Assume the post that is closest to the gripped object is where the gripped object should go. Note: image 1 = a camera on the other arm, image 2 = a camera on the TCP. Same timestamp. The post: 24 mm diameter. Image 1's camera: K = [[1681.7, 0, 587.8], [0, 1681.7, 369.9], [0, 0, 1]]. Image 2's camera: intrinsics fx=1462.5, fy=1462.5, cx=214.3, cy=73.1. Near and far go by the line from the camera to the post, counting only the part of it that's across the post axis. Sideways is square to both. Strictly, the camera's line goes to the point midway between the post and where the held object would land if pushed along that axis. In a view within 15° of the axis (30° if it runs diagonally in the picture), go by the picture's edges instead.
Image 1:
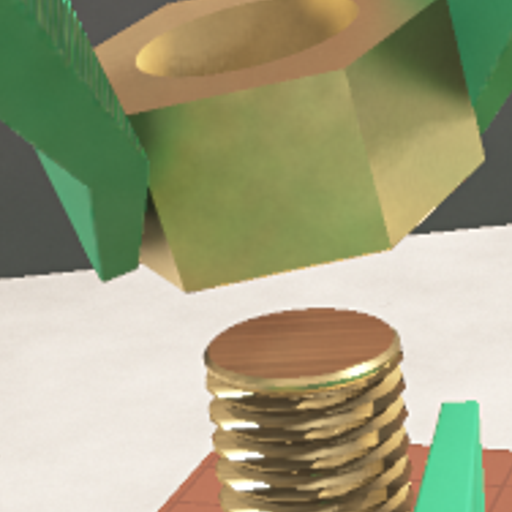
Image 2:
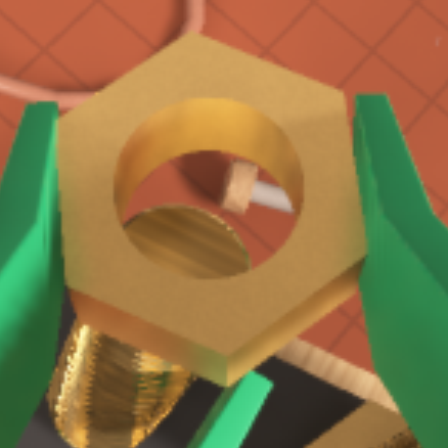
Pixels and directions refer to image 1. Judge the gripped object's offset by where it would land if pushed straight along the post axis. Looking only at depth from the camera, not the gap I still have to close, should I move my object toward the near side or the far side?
Toward the near side.
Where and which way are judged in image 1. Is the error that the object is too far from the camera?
Yes
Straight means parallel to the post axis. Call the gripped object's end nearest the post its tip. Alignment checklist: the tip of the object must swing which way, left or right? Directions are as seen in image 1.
left
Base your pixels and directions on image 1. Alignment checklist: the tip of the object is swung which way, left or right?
right
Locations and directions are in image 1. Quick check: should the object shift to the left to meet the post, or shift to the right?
It should shift to the left.
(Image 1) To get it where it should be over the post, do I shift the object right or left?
left
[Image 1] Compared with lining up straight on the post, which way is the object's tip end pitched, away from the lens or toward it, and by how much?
Away from the lens, 5°
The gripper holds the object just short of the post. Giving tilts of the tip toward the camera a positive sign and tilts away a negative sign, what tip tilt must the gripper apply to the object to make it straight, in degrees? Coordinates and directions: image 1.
+5°
